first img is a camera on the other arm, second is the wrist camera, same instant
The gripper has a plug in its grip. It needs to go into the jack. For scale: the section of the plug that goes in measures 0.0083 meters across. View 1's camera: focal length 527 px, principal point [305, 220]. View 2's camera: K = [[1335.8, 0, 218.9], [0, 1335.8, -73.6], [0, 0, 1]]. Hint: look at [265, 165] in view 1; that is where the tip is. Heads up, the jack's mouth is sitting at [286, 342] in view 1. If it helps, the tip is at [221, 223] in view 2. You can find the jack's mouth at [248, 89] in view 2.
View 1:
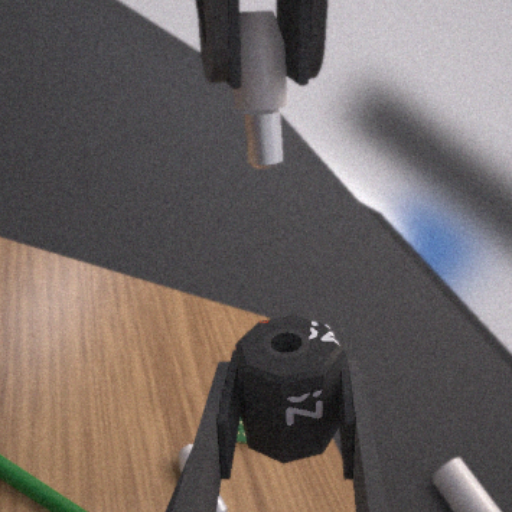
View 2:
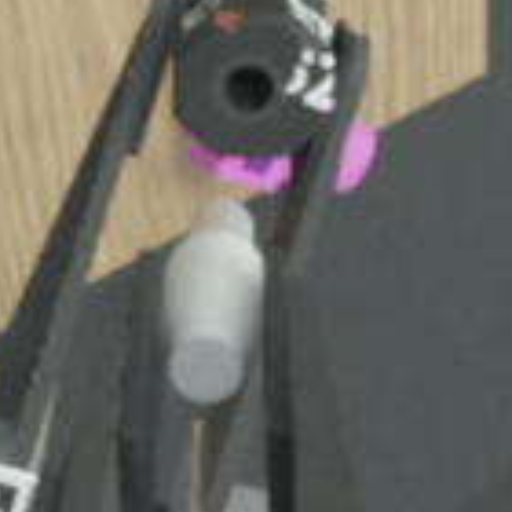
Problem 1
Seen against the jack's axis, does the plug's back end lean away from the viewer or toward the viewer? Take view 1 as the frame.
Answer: Away
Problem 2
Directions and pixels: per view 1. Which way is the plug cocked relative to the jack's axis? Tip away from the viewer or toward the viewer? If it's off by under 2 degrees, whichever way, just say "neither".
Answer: Toward
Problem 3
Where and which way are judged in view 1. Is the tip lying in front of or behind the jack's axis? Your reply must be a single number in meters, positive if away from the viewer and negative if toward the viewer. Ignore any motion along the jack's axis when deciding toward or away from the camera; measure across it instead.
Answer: 0.0031
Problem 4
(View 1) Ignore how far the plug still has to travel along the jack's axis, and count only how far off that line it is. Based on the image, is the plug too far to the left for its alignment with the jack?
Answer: Yes
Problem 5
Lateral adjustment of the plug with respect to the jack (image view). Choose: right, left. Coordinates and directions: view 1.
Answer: Right
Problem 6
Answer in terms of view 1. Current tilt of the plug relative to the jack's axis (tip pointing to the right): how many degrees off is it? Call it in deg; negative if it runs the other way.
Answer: 2
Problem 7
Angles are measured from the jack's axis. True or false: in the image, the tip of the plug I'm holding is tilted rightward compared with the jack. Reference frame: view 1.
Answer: True
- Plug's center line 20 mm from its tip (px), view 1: [259, 79]
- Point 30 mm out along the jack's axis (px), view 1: [283, 244]
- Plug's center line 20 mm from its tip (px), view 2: [212, 301]
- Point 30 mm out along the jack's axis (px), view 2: [245, 176]
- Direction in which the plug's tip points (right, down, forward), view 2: [0.05, -0.25, 0.97]
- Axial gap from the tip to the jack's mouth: 0.0497 m
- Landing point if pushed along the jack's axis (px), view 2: [231, 67]
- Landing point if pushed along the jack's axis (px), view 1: [272, 336]
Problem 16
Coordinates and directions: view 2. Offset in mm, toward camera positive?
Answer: 3.7 mm
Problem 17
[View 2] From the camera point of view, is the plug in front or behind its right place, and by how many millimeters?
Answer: In front, 3.7 mm
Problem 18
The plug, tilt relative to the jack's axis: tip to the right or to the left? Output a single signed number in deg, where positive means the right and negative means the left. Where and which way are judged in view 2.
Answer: 1
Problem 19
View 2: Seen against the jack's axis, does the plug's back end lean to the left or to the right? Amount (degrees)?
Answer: 1 degree left
